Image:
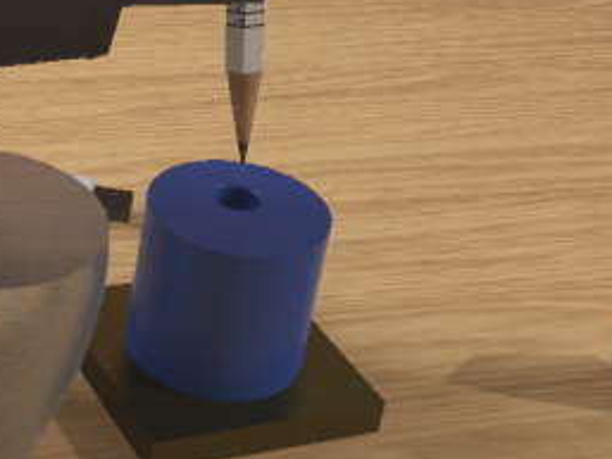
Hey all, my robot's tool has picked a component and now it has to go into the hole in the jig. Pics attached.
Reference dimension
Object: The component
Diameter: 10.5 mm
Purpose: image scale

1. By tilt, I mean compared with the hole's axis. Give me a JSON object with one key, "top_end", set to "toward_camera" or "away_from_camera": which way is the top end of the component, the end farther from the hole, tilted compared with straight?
{"top_end": "away_from_camera"}
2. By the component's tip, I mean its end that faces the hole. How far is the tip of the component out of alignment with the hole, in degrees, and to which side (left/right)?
9 degrees, right
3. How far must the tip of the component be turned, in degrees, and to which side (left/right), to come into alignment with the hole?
9 degrees, left
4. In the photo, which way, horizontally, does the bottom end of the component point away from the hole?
Right
